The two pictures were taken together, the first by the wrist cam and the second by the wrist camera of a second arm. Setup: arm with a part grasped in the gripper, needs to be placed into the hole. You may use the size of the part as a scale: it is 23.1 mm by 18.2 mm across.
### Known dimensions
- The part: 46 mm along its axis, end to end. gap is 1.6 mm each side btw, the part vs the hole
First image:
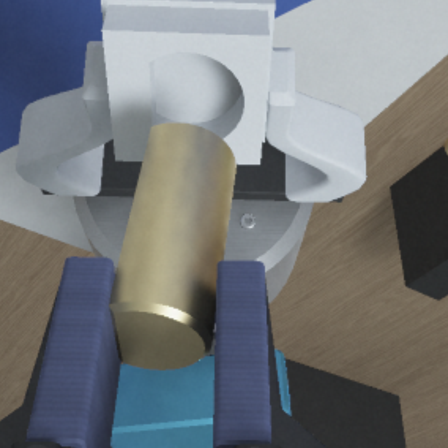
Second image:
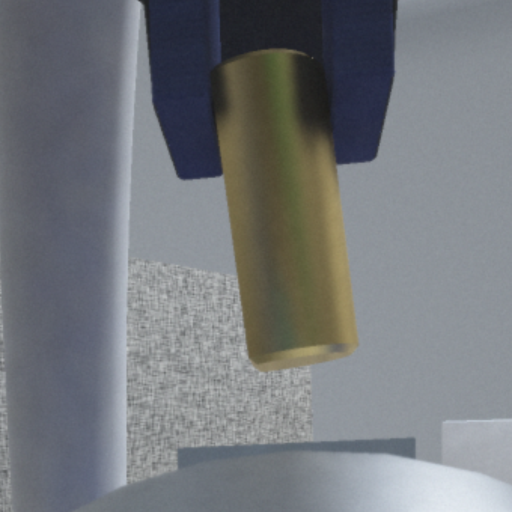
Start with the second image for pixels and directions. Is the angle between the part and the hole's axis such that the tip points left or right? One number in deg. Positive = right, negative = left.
5.6

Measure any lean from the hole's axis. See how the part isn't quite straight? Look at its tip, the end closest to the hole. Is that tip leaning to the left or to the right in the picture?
Right

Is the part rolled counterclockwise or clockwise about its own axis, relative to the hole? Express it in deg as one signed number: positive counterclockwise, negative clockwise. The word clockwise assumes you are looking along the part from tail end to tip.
0.0

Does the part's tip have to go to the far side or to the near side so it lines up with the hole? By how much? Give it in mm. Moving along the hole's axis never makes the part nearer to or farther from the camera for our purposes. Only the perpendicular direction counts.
far side, 4.0 mm

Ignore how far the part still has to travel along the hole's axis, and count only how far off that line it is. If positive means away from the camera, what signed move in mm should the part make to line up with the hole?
+4.0 mm

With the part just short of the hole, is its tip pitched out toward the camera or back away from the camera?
Back away from the camera

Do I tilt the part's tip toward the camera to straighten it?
Yes.
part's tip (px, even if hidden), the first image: (184, 157)
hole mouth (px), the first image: (187, 102)
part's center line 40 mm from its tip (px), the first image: (154, 312)
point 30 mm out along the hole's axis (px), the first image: (180, 190)
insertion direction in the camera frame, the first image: [-0.01, -0.71, 0.70]
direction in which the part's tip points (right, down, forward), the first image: [0.09, -0.79, 0.61]
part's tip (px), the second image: (290, 363)
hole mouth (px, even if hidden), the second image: (293, 452)
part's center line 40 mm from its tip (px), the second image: (258, 123)
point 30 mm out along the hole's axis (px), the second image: (287, 282)
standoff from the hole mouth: 14.8 mm
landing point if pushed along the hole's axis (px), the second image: (293, 450)
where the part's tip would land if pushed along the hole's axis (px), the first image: (187, 116)
